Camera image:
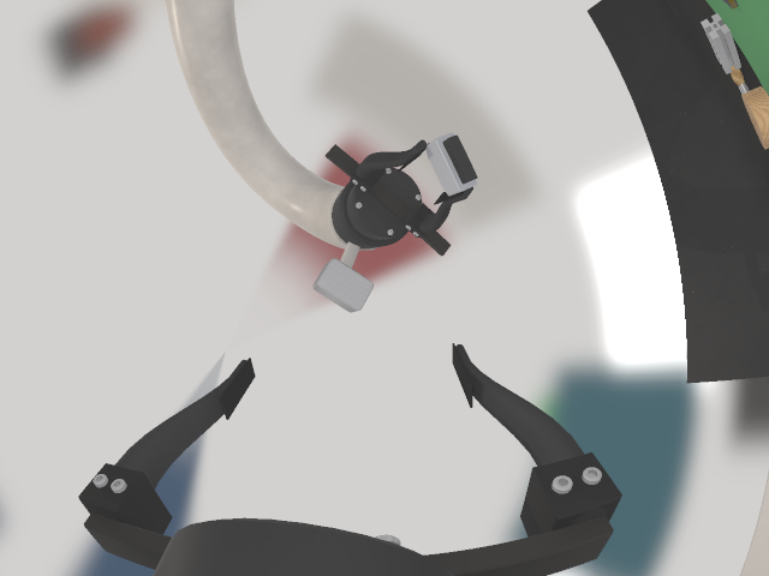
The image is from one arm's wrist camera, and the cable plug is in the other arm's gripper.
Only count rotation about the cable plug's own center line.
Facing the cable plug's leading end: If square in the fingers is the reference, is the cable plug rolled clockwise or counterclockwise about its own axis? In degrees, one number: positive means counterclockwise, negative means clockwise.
-25
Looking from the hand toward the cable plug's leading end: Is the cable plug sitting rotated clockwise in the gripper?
no
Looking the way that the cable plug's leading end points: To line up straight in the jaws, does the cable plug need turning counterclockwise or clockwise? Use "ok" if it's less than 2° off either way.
clockwise
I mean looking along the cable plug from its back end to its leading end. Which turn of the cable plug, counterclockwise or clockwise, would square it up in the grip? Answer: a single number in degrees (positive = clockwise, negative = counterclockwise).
+25
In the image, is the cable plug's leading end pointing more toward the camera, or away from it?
toward
